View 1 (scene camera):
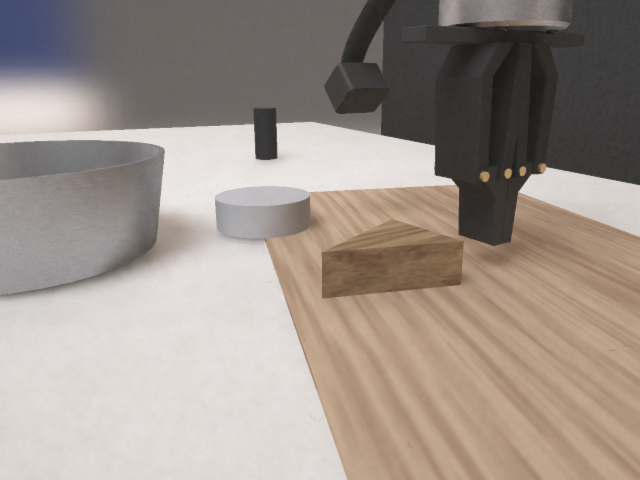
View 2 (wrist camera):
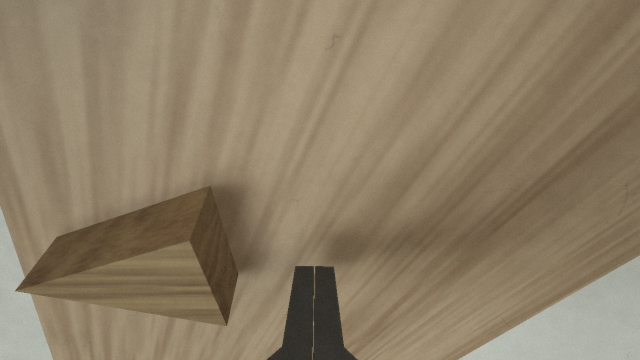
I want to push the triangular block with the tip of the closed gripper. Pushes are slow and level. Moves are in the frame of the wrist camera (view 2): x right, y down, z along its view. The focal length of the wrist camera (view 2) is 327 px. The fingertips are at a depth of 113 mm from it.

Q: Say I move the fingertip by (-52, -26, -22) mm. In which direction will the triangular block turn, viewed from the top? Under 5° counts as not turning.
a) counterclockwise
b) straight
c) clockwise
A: a

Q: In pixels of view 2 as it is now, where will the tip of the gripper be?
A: (123, 217)

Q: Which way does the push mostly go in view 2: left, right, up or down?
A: left

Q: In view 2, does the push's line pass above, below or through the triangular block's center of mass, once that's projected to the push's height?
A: Above it
